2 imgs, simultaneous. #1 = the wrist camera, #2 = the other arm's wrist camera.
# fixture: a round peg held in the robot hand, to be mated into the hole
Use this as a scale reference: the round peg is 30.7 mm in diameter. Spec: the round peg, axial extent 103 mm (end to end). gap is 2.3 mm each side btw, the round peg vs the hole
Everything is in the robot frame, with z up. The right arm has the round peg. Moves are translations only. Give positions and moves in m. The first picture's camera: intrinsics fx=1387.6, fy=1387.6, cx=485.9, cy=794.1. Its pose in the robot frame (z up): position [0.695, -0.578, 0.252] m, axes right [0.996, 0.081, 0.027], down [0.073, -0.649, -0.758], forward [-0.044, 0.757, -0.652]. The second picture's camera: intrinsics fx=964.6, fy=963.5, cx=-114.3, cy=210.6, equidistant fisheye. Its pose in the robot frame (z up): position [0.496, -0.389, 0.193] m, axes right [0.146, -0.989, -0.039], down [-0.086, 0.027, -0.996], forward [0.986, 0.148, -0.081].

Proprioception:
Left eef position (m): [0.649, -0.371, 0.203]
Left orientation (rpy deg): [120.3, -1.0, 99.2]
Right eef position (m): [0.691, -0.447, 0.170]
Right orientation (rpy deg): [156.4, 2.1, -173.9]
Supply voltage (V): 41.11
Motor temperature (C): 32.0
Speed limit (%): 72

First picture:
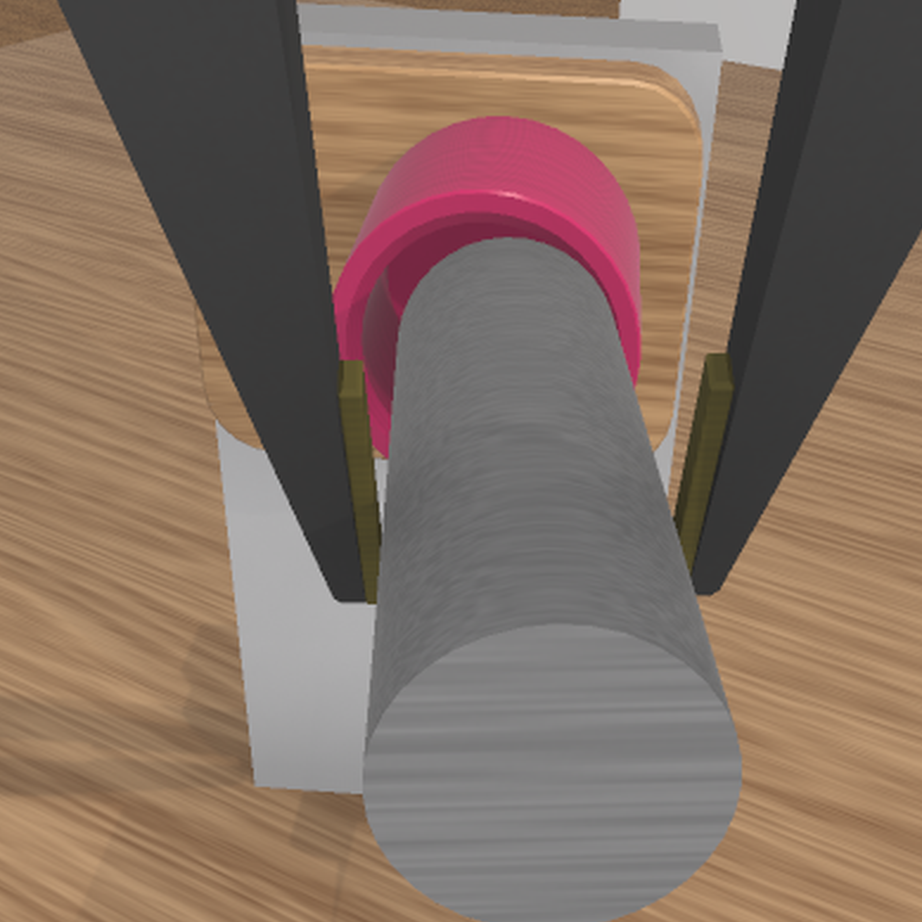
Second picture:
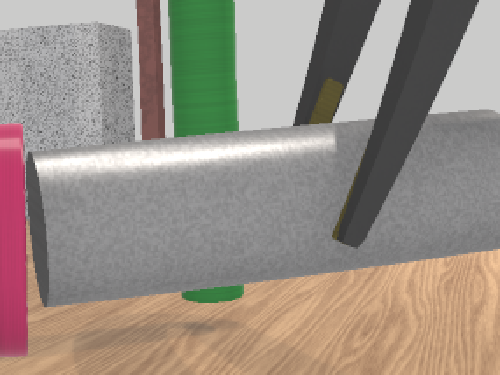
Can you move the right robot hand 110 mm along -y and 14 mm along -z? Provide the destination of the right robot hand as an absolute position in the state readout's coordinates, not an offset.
[0.691, -0.557, 0.156]

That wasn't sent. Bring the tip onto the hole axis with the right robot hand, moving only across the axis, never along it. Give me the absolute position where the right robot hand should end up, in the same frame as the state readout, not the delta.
[0.687, -0.447, 0.168]

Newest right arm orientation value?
[156.4, 2.1, -173.9]
